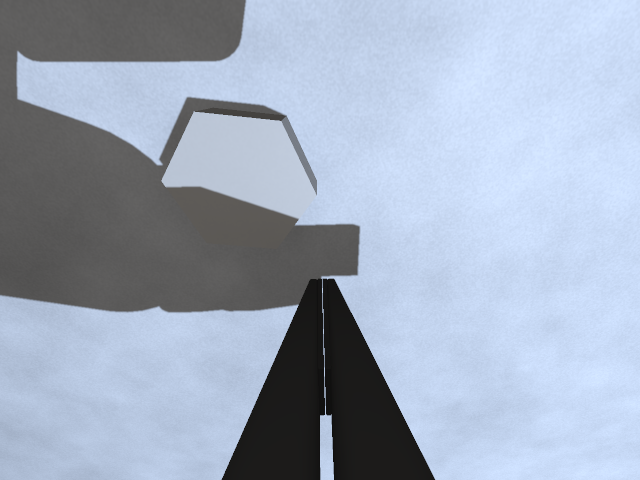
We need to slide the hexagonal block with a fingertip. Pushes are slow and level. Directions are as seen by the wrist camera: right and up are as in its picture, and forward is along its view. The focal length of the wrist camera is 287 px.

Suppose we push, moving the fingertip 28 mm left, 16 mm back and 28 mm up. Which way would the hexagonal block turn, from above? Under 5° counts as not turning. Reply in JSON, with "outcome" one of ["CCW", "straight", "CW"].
{"outcome": "CW"}
